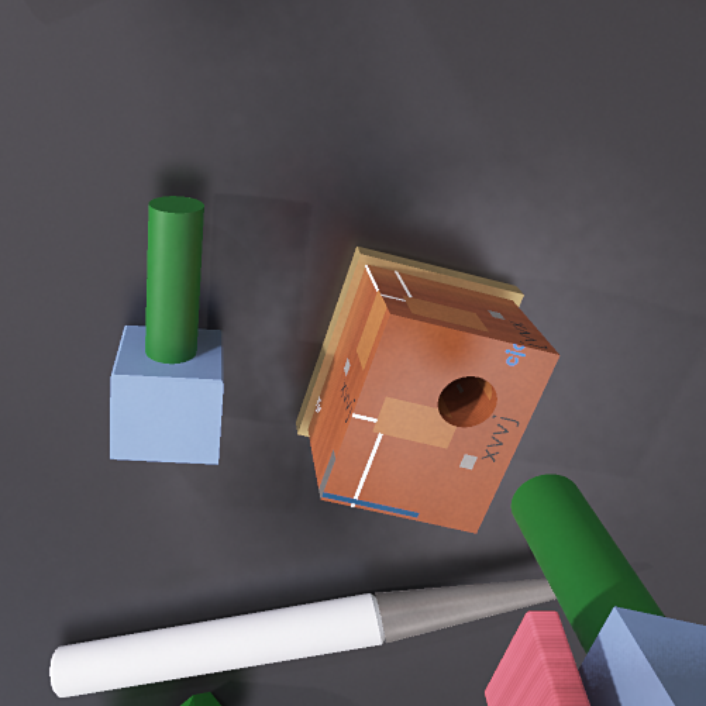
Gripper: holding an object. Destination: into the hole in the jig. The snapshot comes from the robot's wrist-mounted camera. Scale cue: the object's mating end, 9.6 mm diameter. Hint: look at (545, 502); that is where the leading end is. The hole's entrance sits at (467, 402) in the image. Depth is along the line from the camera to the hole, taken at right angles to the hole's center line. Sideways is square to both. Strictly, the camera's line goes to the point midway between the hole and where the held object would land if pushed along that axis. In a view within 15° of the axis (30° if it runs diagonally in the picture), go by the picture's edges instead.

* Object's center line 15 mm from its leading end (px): (596, 587)
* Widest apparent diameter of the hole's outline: 60 px
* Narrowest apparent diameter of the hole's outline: 50 px
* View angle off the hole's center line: 37 degrees
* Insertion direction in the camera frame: [0.00, -0.33, 0.94]
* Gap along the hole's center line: 22.3 mm
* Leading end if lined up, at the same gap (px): (517, 491)
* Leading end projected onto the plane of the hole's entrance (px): (491, 412)
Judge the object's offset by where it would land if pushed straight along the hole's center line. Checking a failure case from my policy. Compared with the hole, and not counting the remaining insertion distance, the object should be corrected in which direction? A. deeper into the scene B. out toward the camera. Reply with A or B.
B
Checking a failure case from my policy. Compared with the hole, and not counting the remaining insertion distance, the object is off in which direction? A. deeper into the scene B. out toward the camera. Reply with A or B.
A
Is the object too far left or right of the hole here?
right
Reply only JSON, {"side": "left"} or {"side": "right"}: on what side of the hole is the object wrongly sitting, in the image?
{"side": "right"}
